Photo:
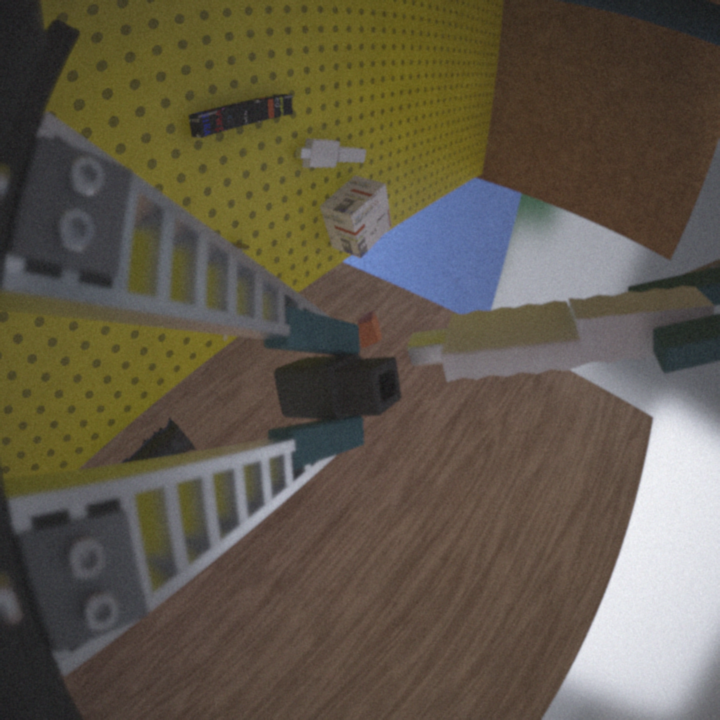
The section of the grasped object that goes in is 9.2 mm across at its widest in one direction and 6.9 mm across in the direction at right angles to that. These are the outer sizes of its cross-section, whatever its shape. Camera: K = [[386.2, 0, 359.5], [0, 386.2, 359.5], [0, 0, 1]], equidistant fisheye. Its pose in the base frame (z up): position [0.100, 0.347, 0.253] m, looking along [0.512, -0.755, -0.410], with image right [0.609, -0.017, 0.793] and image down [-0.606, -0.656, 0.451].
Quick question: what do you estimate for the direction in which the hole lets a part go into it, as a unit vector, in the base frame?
[-0.29, -0.40, -0.87]
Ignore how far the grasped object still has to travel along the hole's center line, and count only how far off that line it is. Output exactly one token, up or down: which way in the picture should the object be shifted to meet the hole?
down
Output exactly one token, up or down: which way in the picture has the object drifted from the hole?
up
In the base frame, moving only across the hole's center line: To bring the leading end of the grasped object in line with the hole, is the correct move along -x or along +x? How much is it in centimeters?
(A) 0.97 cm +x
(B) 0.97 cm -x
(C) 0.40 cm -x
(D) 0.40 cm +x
B
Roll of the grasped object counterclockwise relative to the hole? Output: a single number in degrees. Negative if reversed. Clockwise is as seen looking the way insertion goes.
+19
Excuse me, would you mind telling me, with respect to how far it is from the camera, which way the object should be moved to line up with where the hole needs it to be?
Nearer the camera
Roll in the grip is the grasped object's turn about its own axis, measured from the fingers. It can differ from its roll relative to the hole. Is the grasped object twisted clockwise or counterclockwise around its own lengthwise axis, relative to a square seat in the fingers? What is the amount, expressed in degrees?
5° clockwise
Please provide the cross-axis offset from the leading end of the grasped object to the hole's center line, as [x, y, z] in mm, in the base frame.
[-9.7, -2.8, 4.6]
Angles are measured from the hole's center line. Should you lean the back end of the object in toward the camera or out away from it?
toward
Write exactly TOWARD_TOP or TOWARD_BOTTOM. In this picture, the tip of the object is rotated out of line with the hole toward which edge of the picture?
TOWARD_BOTTOM
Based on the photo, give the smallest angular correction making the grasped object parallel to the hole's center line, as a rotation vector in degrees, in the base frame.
[-1, -6, 3]
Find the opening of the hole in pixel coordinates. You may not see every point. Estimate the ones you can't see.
[388, 385]
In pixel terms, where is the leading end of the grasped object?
[412, 349]
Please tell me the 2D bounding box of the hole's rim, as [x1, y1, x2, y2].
[378, 367, 397, 403]
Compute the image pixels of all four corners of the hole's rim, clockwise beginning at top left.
[378, 376], [393, 367], [397, 392], [382, 403]
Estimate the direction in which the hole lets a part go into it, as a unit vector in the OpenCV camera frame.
[-0.86, 0.05, 0.51]
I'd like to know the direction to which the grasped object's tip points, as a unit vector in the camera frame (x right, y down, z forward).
[-0.90, 0.10, 0.42]
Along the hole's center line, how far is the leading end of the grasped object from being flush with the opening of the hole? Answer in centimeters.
0.57 cm
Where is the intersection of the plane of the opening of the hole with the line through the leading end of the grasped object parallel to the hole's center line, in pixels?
[394, 350]
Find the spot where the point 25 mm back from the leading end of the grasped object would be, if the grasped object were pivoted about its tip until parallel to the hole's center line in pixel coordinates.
[499, 343]
